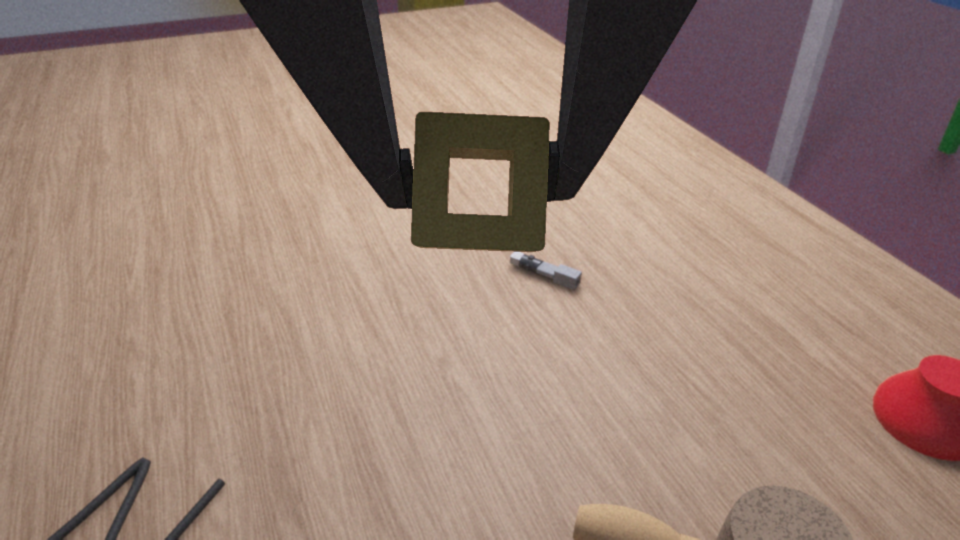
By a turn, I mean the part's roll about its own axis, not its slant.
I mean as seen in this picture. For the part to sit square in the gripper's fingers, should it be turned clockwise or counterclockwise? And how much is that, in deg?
5° counterclockwise
